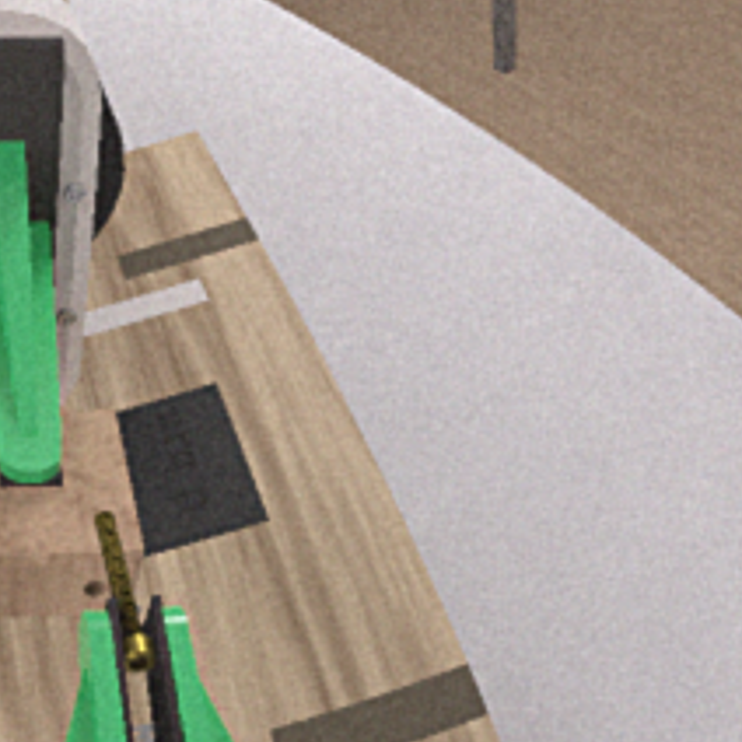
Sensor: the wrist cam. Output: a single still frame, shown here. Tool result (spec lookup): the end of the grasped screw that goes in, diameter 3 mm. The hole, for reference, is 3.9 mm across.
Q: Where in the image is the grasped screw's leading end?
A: (103, 517)
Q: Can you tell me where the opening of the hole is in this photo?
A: (95, 588)
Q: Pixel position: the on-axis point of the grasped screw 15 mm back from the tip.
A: (123, 596)
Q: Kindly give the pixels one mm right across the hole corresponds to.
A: 6.5
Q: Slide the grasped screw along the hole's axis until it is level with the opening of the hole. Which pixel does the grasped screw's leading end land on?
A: (103, 515)
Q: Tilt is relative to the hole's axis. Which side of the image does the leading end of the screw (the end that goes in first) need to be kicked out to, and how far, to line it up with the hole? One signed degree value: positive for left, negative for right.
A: -3°
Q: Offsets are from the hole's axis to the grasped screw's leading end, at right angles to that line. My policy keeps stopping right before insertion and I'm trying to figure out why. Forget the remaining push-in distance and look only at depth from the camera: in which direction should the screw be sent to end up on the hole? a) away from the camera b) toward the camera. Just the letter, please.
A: a
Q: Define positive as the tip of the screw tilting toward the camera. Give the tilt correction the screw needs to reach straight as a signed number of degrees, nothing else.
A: 3
